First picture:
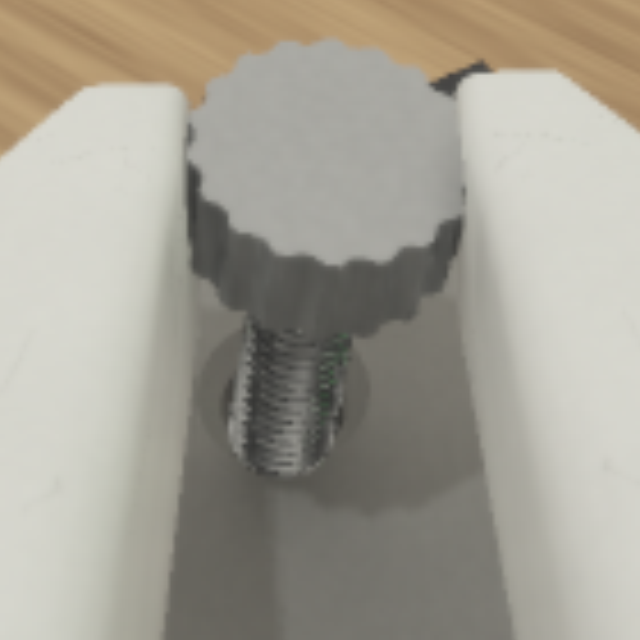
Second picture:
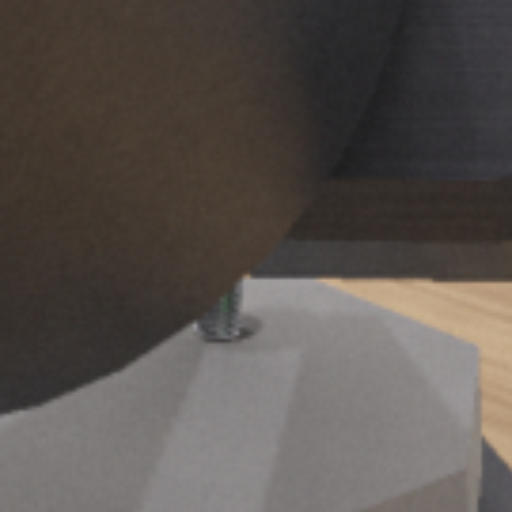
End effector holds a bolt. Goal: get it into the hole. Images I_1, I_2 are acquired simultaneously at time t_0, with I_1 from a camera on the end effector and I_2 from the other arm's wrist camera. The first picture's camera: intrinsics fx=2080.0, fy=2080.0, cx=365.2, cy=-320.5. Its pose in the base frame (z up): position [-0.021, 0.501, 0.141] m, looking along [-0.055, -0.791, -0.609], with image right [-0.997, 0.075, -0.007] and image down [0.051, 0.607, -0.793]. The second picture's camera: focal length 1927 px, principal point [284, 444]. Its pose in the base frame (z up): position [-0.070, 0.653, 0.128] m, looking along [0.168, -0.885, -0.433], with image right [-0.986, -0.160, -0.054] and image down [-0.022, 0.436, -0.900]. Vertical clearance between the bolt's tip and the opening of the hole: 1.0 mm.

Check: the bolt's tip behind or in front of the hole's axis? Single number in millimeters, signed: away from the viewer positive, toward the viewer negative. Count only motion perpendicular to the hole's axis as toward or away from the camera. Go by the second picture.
-3
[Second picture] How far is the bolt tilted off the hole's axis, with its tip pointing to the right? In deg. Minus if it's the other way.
-8
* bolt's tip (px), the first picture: [280, 434]
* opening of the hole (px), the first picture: [283, 390]
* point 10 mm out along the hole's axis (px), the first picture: [277, 283]
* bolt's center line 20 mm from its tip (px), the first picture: [321, 202]
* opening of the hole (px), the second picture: [224, 327]
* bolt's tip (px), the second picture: [216, 330]
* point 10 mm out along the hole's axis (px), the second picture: [218, 253]
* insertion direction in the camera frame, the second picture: [0.05, 0.90, 0.43]
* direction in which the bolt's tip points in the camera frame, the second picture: [-0.08, 0.89, 0.44]
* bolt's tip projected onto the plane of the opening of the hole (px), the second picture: [216, 337]
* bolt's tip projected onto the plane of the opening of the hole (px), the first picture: [280, 444]
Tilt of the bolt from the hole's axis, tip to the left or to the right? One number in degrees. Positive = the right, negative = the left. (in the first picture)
-8
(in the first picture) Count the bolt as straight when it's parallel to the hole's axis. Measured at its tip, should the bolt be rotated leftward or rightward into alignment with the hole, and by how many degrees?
Rightward, 8°
